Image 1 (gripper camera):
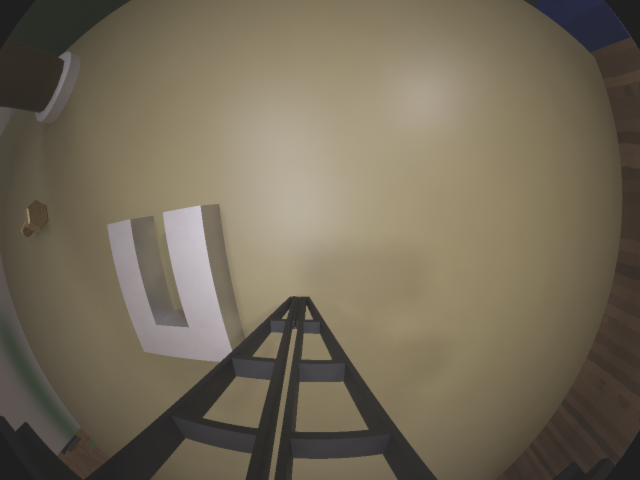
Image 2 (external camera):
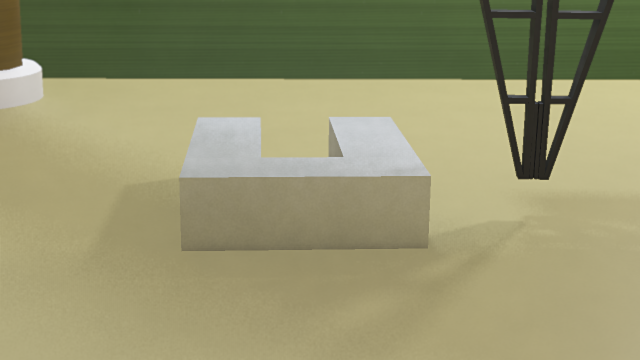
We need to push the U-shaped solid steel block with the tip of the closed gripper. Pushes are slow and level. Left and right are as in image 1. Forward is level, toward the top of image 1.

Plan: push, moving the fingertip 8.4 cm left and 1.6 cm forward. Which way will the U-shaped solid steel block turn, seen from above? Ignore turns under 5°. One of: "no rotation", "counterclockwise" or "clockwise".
counterclockwise
